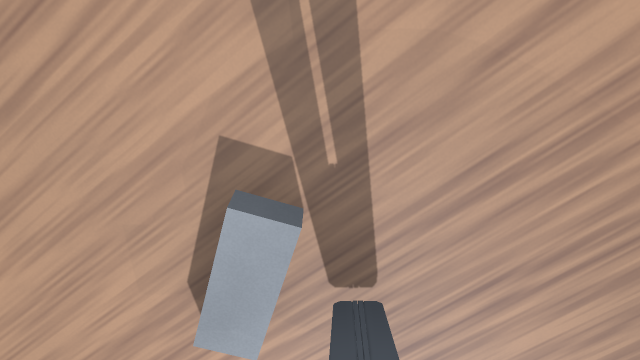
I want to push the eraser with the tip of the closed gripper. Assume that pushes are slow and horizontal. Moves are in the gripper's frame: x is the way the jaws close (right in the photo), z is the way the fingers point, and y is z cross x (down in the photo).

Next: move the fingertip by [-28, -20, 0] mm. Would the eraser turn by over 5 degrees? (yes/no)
yes

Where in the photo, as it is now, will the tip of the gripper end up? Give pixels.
[264, 255]

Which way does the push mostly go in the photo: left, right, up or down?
left

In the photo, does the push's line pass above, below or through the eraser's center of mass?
Above it
